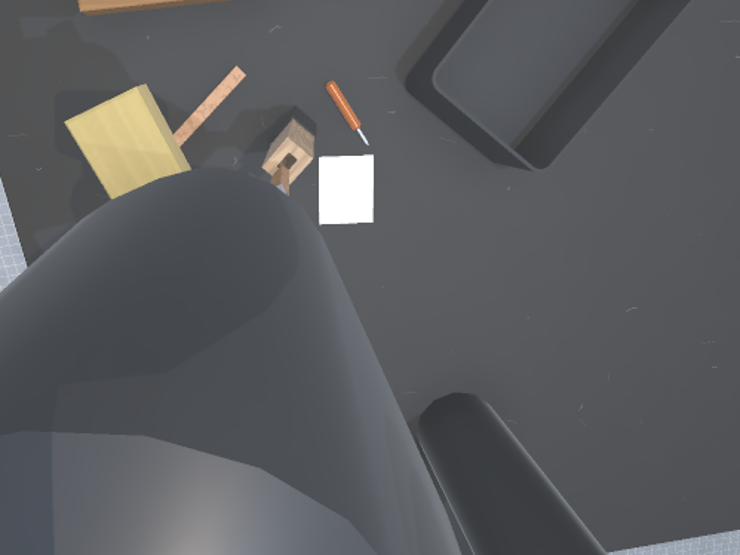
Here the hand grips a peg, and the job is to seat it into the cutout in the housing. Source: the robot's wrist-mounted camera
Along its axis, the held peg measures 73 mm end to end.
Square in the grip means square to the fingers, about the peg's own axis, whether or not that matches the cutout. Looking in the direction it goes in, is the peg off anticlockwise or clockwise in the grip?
anticlockwise

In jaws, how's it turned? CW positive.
-25°

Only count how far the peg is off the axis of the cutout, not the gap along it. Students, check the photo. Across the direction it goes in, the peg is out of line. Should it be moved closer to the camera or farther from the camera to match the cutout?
Closer

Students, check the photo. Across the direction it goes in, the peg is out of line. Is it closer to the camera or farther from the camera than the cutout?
Farther

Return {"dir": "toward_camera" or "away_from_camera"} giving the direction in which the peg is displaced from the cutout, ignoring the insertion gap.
{"dir": "away_from_camera"}

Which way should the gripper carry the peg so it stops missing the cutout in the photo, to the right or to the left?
It should carry it to the right.

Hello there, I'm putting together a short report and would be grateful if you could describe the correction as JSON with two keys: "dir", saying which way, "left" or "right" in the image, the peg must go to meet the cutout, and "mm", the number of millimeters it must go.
{"dir": "right", "mm": 2.1}

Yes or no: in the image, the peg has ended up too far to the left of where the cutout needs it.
Yes
